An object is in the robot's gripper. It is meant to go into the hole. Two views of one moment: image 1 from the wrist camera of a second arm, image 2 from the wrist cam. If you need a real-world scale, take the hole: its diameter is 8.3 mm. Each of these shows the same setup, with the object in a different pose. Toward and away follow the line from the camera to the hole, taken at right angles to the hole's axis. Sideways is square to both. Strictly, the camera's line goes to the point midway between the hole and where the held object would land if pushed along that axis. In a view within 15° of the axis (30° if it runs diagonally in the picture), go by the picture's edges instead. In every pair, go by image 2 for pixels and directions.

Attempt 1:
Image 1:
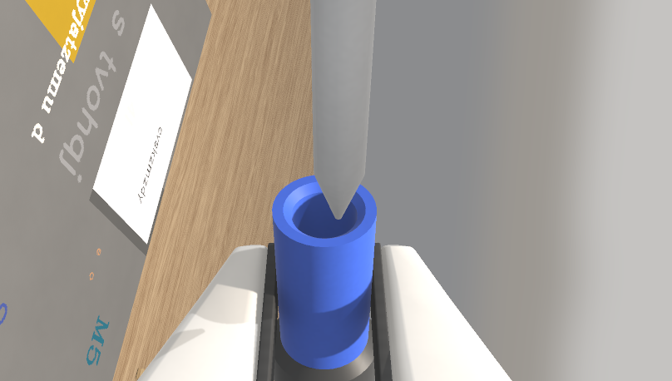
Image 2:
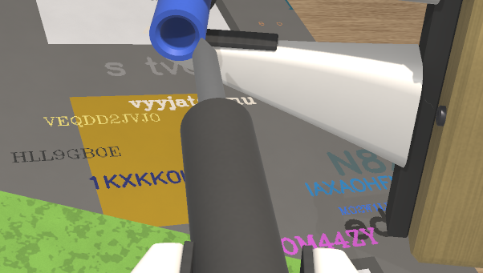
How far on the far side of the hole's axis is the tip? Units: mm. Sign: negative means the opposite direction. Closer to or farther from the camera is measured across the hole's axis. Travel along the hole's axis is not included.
-2.7

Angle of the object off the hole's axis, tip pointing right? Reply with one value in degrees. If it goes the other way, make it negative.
-8
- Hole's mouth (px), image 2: (177, 35)
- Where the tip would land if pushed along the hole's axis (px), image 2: (203, 30)

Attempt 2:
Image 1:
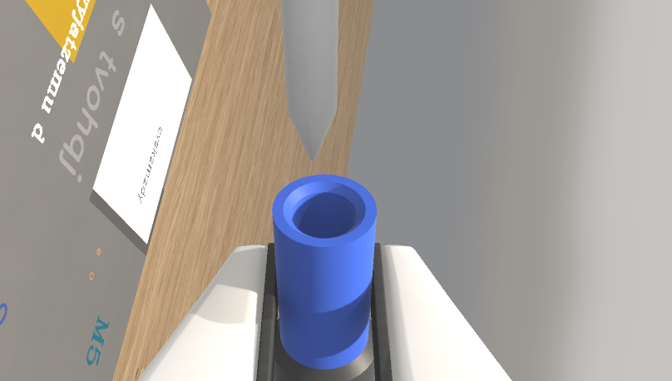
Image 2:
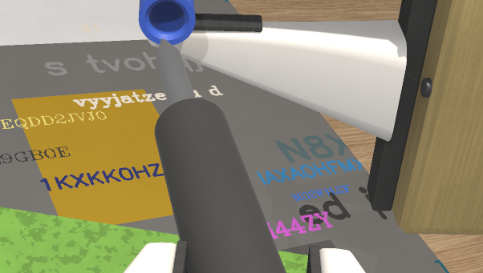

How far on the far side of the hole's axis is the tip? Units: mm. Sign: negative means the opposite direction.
1.4

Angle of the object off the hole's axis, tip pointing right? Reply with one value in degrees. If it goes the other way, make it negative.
-8
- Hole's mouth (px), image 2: (167, 19)
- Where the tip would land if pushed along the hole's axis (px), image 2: (162, 25)

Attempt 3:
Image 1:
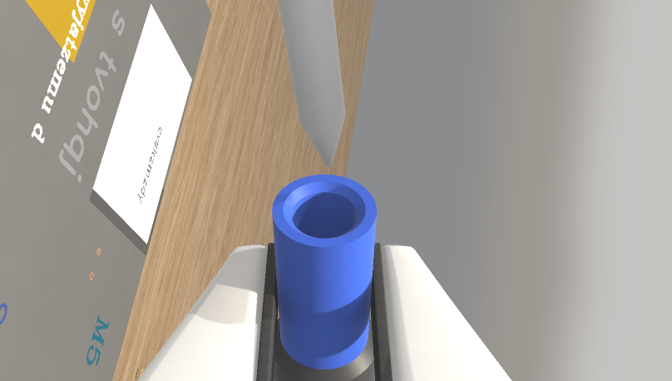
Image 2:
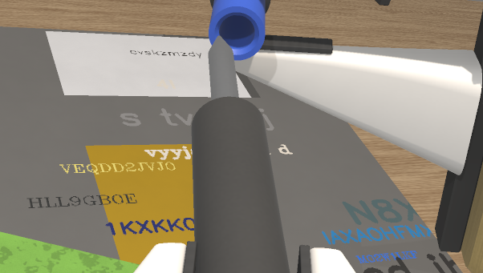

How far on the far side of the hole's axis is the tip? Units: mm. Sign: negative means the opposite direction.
-0.2

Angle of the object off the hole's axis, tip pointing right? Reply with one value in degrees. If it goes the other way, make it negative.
-6
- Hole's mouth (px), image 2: (236, 33)
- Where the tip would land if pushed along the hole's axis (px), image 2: (220, 30)

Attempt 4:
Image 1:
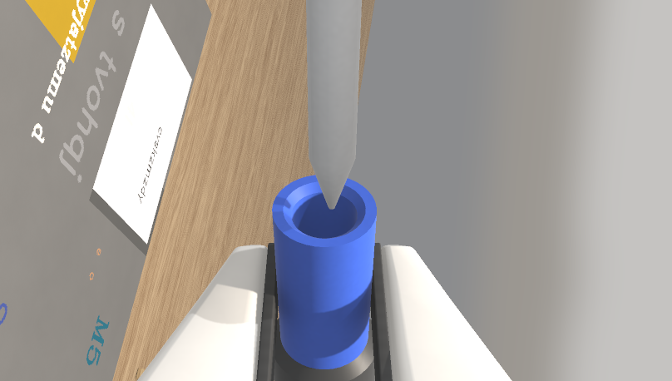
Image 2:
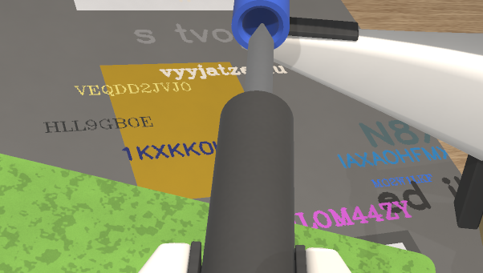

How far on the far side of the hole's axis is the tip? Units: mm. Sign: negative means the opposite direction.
-0.9

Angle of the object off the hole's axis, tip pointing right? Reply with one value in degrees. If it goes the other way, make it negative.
0
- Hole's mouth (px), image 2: (260, 26)
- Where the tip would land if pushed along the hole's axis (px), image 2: (262, 23)

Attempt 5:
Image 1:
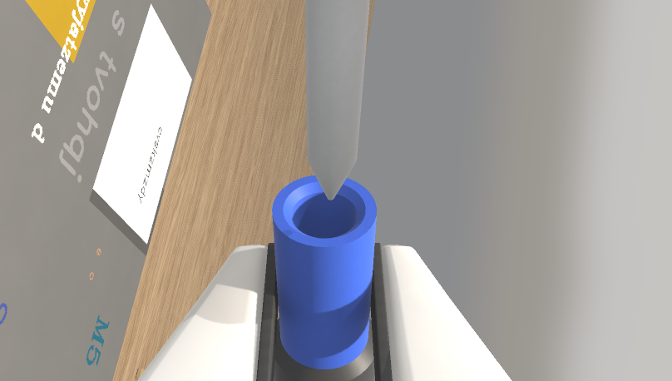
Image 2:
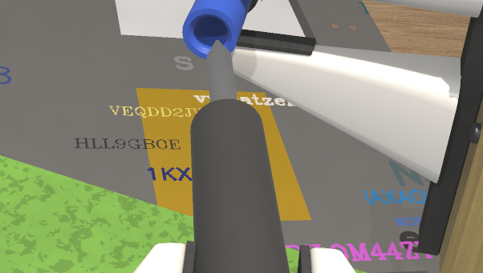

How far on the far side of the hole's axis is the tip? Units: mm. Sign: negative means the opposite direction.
-1.6

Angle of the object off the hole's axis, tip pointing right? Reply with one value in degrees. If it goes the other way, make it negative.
-12
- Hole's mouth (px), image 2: (209, 34)
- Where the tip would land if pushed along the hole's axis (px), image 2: (220, 33)
